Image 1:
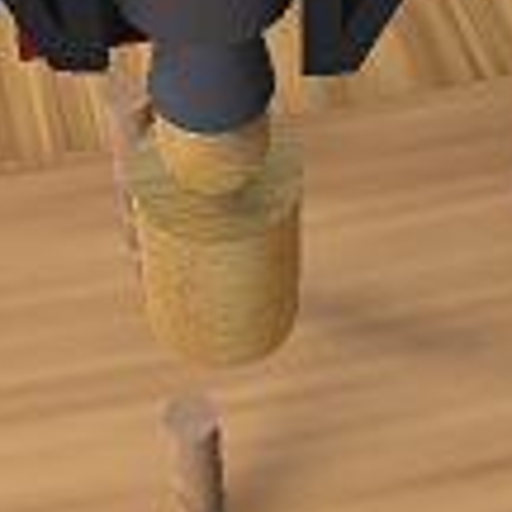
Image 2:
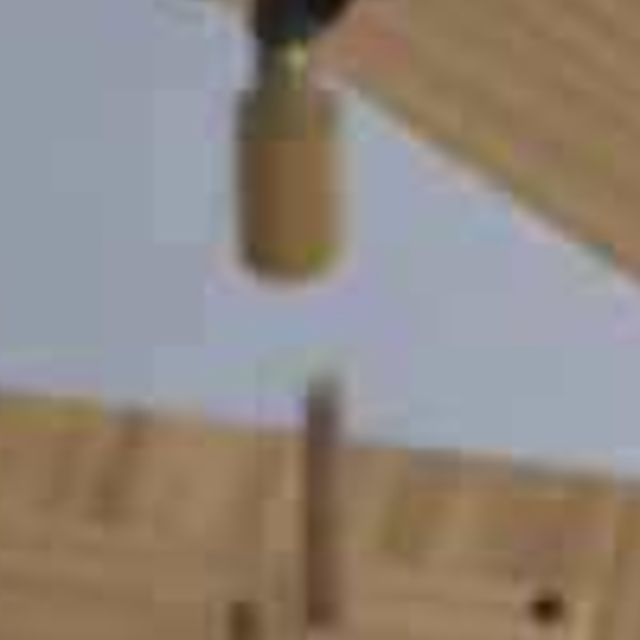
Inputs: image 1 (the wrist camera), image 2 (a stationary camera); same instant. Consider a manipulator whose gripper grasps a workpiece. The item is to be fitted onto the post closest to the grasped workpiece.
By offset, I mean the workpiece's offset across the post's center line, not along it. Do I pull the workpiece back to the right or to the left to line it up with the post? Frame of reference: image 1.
left
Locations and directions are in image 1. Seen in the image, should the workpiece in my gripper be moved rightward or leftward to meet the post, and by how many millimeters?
Leftward, 4 mm
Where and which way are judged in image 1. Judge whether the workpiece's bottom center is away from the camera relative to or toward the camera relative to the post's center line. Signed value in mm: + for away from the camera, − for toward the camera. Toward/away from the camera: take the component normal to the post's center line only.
+1
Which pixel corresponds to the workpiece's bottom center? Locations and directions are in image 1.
(223, 303)
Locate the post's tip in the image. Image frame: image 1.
(191, 416)
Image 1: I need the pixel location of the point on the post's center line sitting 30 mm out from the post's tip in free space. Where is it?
(175, 279)
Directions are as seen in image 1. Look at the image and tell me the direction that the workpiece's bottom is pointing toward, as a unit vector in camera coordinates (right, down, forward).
[0.01, 0.66, 0.75]
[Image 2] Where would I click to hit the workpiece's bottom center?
(289, 252)
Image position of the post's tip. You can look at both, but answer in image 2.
(323, 387)
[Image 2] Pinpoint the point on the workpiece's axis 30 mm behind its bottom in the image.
(286, 62)
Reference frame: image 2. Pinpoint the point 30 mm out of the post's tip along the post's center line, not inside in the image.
(321, 206)
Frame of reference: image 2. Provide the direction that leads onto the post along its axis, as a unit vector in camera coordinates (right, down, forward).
[-0.02, 0.71, 0.71]
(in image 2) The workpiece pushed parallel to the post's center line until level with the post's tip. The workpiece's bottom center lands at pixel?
(291, 386)
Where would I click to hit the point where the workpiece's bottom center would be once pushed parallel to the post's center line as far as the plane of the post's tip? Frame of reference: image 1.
(229, 402)
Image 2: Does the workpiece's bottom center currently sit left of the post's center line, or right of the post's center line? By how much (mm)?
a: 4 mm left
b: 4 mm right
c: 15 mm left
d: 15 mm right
a
